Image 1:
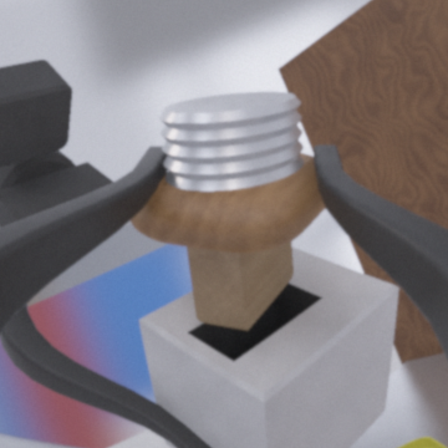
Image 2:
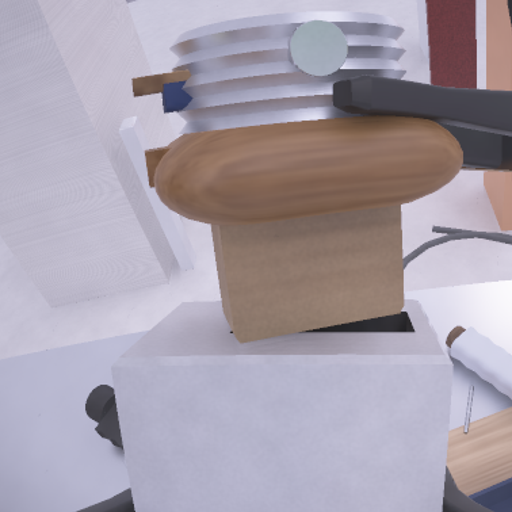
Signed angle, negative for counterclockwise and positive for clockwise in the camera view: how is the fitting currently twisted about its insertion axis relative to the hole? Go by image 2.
-19°
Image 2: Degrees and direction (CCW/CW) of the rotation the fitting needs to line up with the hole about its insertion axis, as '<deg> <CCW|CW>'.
19 CW
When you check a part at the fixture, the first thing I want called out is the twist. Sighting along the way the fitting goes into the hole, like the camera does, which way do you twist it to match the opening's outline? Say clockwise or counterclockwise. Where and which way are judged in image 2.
clockwise
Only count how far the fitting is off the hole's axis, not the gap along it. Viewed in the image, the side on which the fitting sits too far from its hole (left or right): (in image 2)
Left
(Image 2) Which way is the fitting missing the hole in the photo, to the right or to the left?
It's missing it to the left.
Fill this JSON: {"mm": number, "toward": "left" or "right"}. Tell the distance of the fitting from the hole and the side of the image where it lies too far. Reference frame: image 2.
{"mm": 2.0, "toward": "left"}
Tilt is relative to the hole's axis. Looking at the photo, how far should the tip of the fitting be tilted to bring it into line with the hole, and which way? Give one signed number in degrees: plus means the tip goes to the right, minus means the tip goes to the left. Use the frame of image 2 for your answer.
-4°
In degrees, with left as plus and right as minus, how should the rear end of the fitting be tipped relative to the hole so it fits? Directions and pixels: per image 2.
-4°
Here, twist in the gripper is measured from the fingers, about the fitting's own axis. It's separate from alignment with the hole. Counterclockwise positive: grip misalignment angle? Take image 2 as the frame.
-21°
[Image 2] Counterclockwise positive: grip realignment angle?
+21°
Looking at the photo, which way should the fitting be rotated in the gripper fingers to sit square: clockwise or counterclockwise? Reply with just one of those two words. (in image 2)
counterclockwise
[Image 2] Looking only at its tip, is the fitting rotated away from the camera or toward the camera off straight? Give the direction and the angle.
Away from the camera, 7°
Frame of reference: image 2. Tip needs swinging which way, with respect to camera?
Toward the camera.
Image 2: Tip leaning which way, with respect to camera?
Away from the camera.
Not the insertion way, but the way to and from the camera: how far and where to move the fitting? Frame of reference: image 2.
4.4 mm farther from the camera
